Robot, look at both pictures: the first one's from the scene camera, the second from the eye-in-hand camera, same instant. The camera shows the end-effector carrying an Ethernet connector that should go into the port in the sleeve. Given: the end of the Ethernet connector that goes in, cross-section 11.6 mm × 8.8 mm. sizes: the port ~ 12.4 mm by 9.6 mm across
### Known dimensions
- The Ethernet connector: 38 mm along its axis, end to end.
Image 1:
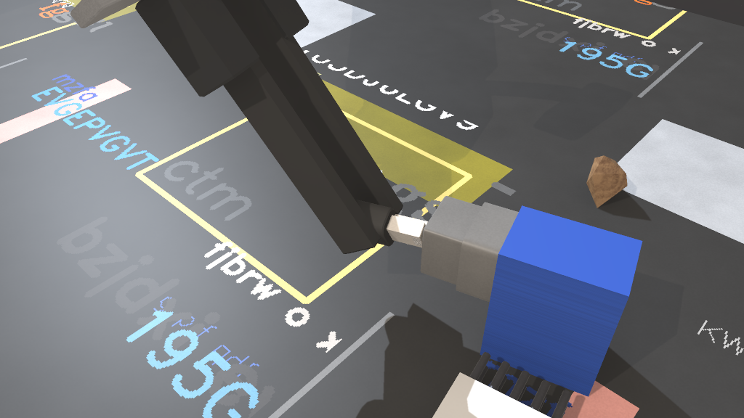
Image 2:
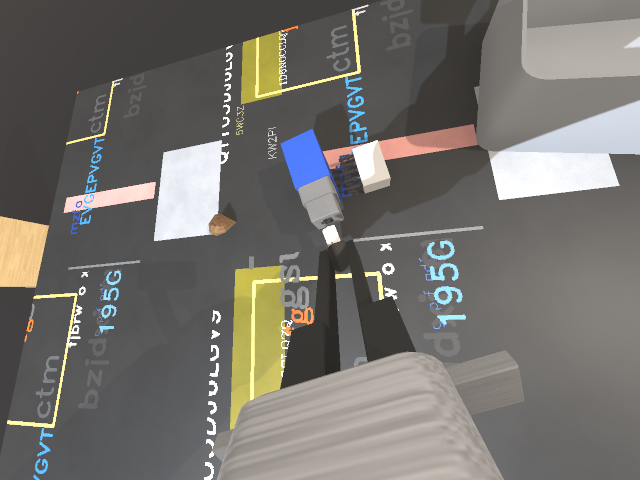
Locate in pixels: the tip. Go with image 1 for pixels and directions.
[425, 235]
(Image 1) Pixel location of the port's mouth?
[432, 233]
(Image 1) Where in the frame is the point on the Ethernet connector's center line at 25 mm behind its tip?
[370, 222]
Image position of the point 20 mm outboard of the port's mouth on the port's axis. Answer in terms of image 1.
[388, 219]
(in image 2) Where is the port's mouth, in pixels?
[328, 220]
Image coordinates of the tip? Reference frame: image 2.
[328, 228]
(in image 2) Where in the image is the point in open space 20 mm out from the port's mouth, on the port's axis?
[336, 243]
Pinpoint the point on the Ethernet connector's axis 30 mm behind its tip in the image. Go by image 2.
[342, 262]
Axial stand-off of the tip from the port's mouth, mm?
4 mm
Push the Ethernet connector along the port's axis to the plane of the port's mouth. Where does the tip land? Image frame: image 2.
[327, 223]
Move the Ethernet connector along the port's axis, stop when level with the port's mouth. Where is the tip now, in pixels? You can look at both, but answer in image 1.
[434, 239]
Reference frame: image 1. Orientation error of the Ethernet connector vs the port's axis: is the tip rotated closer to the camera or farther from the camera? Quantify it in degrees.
Closer, 2°
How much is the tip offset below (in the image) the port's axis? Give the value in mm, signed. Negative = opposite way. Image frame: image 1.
2
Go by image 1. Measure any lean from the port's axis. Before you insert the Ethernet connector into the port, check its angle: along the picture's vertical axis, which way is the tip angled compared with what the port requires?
Up
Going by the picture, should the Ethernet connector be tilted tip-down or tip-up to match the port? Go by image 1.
tip-down
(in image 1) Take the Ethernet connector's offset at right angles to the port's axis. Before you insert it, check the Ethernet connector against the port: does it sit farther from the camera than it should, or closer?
Farther
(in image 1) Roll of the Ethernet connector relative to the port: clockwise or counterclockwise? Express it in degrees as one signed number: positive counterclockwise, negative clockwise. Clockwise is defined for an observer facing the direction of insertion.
-26
